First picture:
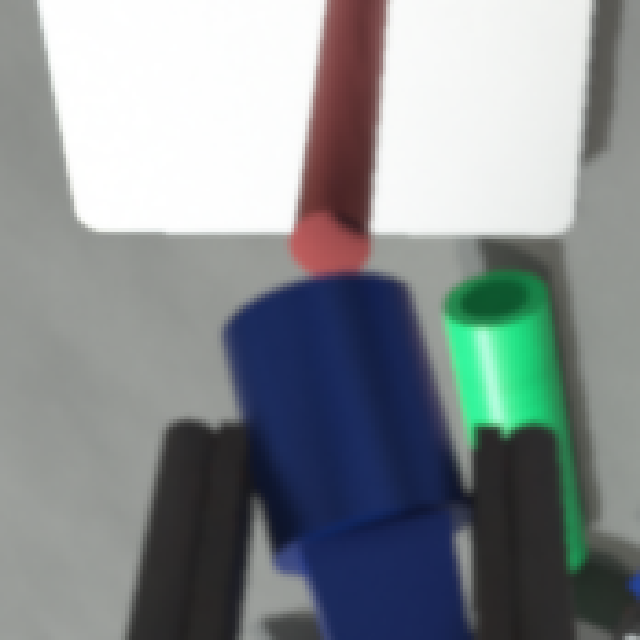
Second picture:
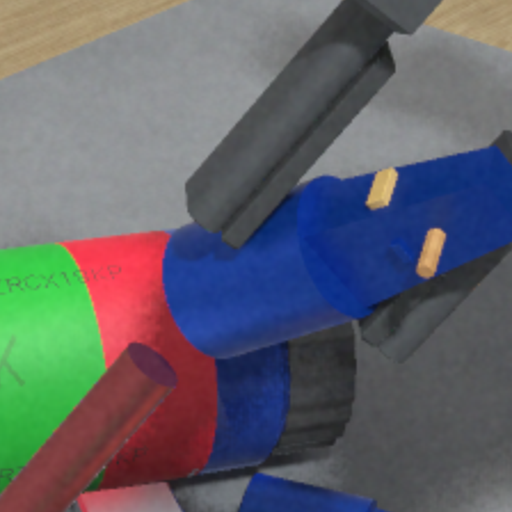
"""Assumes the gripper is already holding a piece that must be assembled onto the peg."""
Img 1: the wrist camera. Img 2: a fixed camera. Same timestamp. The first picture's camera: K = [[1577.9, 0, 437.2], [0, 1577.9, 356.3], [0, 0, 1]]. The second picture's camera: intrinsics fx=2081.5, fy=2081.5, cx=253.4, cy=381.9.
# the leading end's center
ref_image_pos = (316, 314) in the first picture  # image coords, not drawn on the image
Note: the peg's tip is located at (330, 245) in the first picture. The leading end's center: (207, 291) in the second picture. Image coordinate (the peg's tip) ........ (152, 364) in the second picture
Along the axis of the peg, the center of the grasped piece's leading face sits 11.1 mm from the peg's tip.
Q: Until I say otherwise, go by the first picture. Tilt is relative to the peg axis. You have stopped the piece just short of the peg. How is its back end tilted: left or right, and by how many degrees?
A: Right, 19°
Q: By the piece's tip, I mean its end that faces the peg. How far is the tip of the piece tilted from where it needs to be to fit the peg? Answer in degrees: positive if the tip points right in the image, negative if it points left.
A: -19°
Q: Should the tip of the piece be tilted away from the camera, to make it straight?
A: Yes
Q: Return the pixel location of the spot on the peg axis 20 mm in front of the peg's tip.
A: (313, 400)
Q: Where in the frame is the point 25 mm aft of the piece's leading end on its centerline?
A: (390, 603)
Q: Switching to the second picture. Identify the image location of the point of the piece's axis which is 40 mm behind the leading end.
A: (495, 195)
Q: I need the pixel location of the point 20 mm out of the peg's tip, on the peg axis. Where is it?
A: (257, 243)
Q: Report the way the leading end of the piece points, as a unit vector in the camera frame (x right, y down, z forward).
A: [-0.77, 0.22, 0.60]
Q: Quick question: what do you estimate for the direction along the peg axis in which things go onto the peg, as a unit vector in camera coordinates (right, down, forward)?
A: [-0.62, 0.69, 0.38]
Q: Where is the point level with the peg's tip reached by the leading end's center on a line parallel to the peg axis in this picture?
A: (150, 357)
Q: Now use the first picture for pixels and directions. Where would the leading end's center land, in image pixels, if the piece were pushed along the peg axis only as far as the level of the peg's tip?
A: (326, 234)
